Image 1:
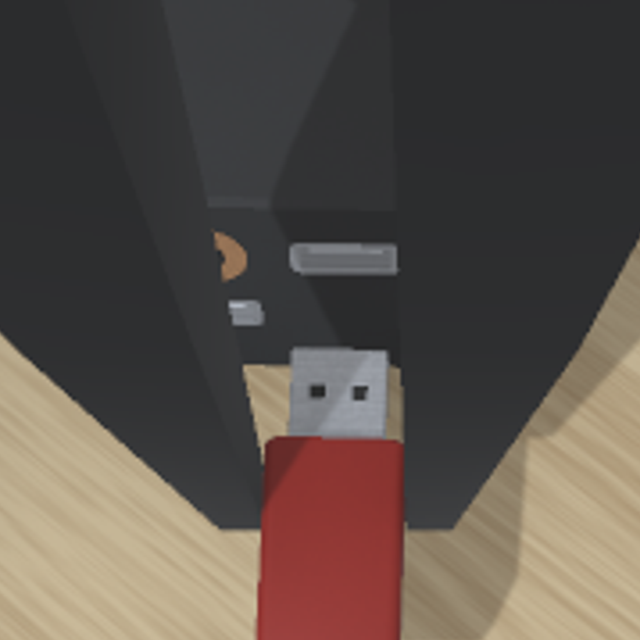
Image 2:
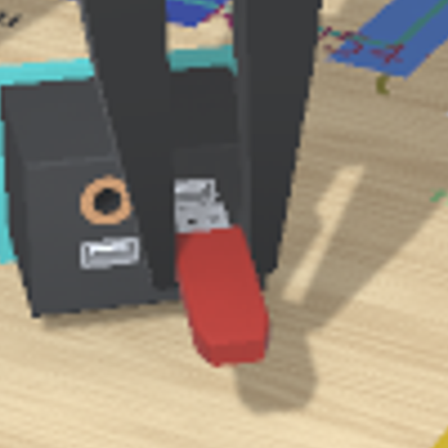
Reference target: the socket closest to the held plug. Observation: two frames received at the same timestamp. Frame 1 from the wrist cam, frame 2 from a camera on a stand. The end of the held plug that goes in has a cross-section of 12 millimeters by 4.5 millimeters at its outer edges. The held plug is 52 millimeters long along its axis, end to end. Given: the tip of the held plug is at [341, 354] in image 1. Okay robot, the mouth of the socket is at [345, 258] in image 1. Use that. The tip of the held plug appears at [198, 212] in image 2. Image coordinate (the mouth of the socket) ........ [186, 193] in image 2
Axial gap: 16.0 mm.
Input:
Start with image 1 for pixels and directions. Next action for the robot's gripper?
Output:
Tilt the held plug's tail end 9 deg closer to the camera, pivoting on its tip. Shift the held plug 3.4 mm farther from the camera. Then slide it straight in.
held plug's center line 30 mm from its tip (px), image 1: [331, 589]
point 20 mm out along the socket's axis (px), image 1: [342, 395]
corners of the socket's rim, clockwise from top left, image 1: [297, 248], [391, 249], [391, 269], [299, 267]
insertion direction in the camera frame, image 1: [0.00, -0.95, 0.31]
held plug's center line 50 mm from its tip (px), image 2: [236, 348]
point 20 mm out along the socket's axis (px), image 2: [202, 233]
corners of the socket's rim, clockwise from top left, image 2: [161, 187], [211, 182], [211, 199], [162, 204]
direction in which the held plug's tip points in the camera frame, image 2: [-0.25, -0.66, 0.71]
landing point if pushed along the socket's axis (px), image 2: [185, 181]
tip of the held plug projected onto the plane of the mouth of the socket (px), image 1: [343, 244]
